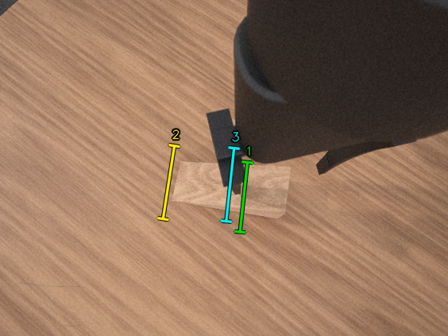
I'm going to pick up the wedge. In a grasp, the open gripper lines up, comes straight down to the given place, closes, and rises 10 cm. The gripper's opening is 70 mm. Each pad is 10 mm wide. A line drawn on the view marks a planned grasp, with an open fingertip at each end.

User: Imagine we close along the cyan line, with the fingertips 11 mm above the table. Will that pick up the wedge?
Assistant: Yes.
